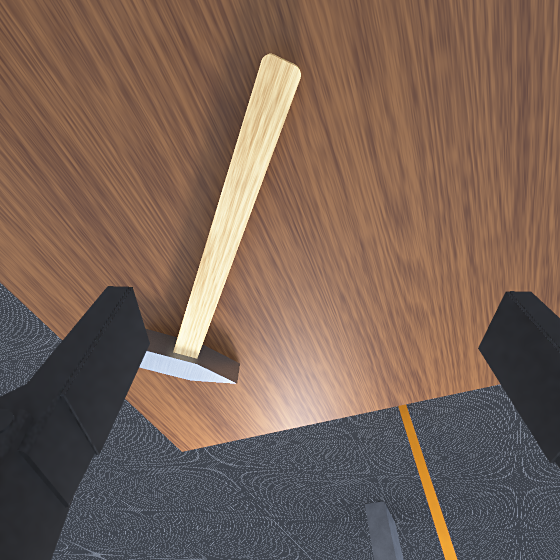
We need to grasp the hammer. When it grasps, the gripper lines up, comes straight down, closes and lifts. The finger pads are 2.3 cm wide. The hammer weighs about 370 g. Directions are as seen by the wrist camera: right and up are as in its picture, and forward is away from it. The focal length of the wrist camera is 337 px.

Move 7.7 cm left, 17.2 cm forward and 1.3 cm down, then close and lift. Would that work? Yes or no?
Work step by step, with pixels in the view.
Open fingertips: (134, 310) and (265, 312)
Their height above the table: 1.0 cm
Way in: clear.
The fingers overlap it by 0.8 cm from their tips.
Width at the pads: 3.1 cm
Once gripped, the pads press on it head-on.
Weight: about 370 g
Center of mass: (185, 344), 4.1 cm horizontally from the middle of where it's gripped
The pads can hold that.
Answer: Yes

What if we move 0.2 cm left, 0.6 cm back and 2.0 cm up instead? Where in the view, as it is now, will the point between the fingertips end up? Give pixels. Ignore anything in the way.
(309, 252)

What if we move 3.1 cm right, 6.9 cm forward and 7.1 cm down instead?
(360, 441)

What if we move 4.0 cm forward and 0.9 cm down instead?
(305, 328)

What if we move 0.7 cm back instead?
(317, 321)

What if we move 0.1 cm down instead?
(315, 321)

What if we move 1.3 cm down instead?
(315, 361)

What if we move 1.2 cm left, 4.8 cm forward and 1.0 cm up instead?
(278, 284)

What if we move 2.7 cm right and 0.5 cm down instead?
(401, 333)
